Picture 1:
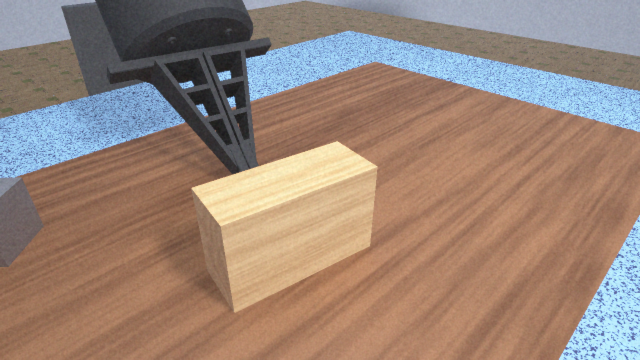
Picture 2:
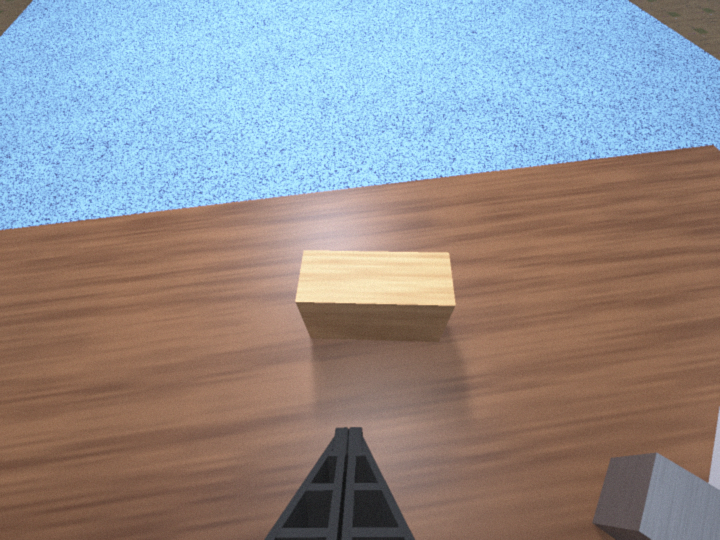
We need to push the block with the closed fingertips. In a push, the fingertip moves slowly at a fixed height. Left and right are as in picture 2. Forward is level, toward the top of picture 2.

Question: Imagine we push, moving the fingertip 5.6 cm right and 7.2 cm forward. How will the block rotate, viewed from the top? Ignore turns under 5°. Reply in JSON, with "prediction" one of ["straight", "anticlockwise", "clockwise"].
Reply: {"prediction": "anticlockwise"}
